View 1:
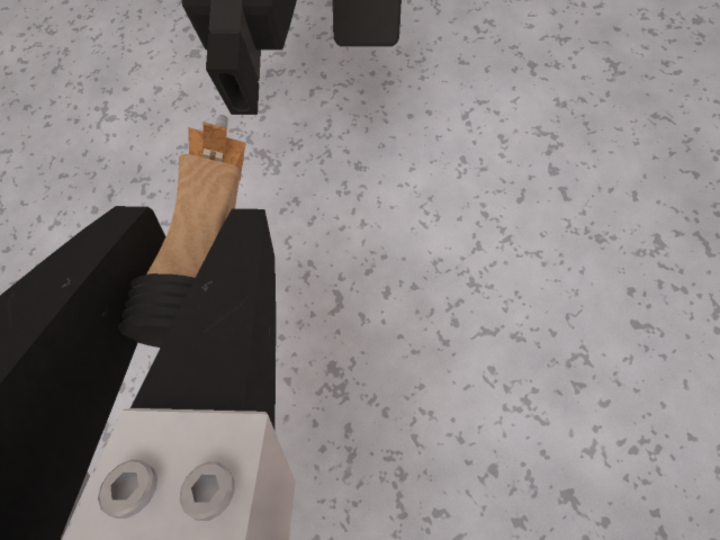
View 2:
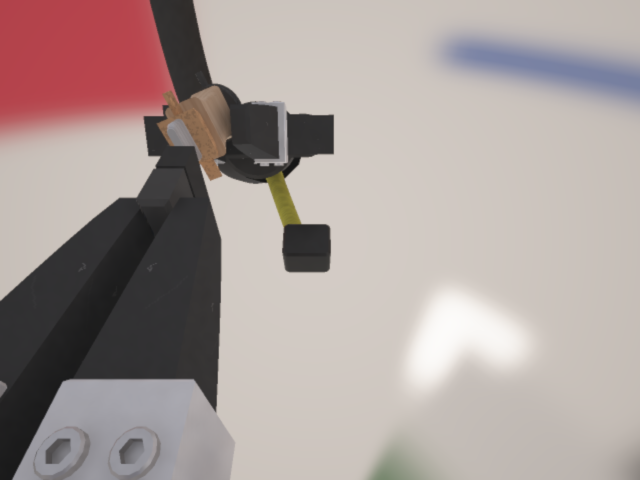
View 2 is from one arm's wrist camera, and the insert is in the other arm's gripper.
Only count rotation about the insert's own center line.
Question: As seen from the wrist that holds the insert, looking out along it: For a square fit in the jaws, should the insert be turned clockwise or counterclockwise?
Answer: counterclockwise
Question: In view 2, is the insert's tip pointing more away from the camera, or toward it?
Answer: toward
